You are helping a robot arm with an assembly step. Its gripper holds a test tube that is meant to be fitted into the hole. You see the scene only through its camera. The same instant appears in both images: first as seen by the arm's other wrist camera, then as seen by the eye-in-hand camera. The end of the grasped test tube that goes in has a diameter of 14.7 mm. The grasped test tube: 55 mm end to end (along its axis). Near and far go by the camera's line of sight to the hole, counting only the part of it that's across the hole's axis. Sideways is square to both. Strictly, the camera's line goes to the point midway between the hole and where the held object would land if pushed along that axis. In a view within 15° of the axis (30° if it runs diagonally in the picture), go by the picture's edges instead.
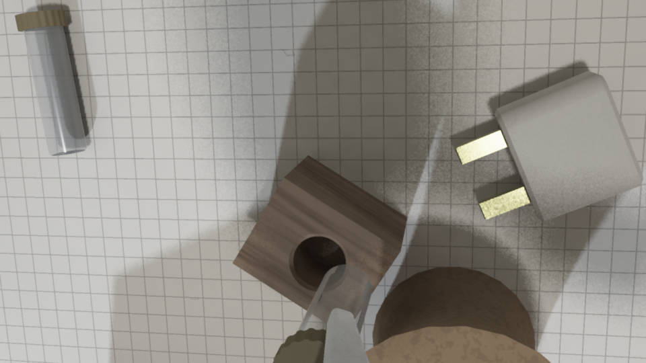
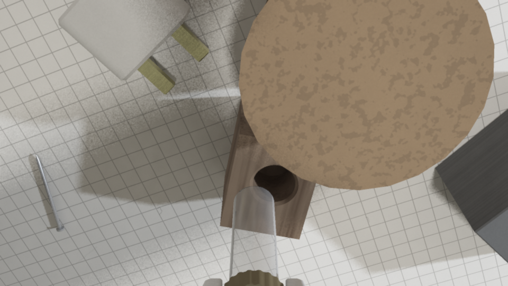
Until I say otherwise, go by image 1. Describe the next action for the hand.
Move the test tube 11 mm left and 9 mm to the far side. Then guide it straight in.
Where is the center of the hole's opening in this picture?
(318, 263)
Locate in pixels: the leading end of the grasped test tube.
(346, 287)
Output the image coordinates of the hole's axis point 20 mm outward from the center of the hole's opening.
(307, 283)
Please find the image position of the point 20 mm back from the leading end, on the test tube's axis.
(336, 314)
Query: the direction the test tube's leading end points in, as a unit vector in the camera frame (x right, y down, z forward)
[0.17, -0.21, 0.96]
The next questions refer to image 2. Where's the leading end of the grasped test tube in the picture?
(253, 202)
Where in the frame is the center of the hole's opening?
(274, 185)
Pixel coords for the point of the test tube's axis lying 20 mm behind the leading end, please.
(253, 234)
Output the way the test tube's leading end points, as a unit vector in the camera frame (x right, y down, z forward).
[0.00, -0.44, 0.90]
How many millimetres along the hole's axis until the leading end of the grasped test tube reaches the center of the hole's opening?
32 mm
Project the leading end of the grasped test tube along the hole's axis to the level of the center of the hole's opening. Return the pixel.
(253, 160)
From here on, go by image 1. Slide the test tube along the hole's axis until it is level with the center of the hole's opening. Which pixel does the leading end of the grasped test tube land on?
(359, 253)
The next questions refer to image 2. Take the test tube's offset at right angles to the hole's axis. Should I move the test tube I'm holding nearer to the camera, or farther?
I should move it farther.
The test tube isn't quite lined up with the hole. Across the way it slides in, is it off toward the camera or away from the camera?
toward
